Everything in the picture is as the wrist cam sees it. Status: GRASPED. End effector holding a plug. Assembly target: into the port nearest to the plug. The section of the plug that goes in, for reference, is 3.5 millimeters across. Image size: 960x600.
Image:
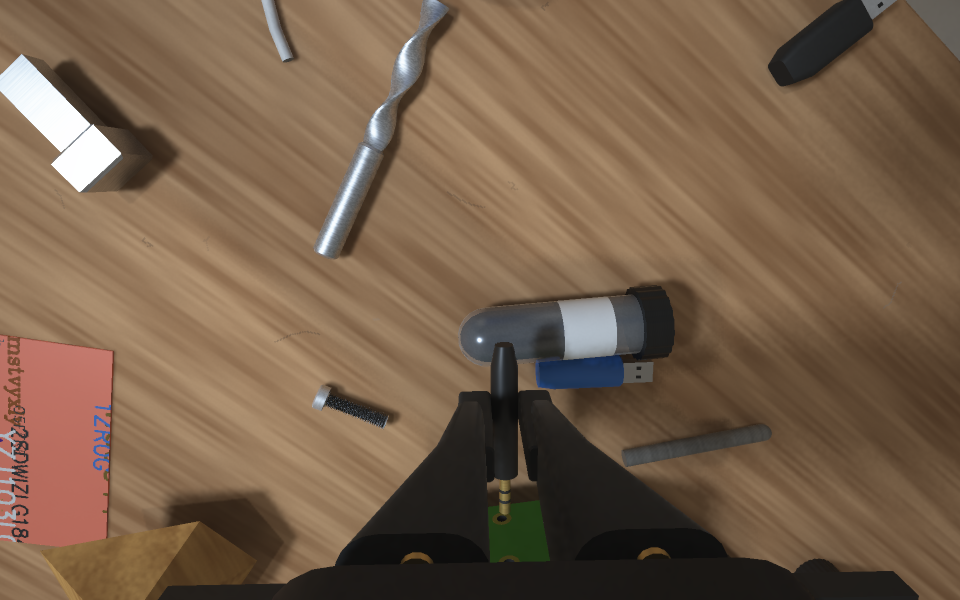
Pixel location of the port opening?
[508, 563]
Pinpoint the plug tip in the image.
[505, 512]
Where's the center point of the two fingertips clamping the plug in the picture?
[504, 404]
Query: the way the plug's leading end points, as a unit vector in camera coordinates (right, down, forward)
[0.02, 0.97, 0.23]
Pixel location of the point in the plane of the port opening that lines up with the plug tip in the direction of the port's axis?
[509, 556]
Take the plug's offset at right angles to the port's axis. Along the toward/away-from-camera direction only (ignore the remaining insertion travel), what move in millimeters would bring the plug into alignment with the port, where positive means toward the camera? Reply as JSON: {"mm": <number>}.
{"mm": 2.9}
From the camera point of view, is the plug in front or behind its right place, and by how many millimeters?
Behind, 2.9 mm
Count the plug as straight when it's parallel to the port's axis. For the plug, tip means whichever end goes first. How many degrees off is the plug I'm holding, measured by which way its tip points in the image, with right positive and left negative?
-5°
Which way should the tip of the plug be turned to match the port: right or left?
Right
